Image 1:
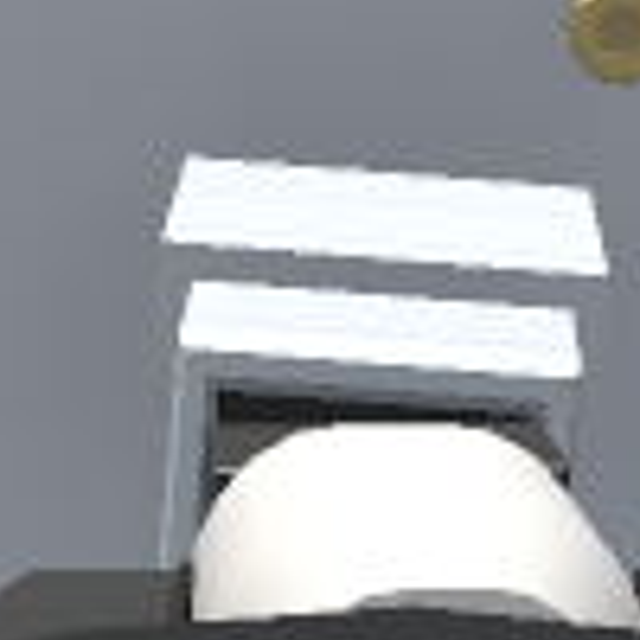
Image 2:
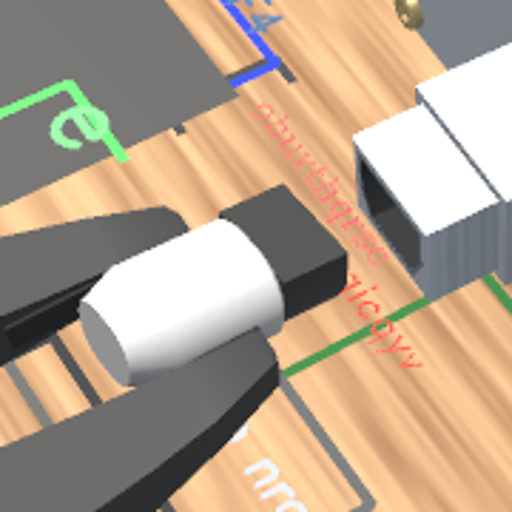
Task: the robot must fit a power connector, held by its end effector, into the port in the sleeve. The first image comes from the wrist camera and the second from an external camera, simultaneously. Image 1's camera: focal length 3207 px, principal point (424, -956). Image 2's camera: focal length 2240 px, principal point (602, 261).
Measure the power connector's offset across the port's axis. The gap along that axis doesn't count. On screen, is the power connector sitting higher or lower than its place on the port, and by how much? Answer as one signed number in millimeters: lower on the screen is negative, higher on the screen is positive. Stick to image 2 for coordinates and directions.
+1.3 mm
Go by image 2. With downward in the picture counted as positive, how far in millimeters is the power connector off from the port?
-1.3 mm
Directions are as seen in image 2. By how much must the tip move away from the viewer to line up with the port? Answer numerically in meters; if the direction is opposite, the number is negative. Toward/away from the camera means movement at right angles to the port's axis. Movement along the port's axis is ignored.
0.0021
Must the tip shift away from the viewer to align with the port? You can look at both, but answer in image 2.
Yes
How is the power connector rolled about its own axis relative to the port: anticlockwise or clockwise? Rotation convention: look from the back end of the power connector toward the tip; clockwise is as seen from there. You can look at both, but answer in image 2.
Anticlockwise
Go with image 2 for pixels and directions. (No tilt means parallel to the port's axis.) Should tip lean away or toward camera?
toward
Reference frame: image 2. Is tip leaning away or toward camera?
away
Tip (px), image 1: (371, 546)
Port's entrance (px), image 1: (367, 516)
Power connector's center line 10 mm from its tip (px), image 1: (389, 594)
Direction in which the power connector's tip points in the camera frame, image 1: [-0.10, 0.23, 0.97]
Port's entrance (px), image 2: (390, 219)
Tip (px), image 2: (315, 244)
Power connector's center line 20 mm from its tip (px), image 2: (193, 301)
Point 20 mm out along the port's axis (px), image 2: (267, 277)
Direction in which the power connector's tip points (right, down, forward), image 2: [0.77, -0.40, 0.49]
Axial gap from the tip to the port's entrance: 0.0121 m
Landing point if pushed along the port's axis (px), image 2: (390, 209)
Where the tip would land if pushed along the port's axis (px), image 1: (374, 466)
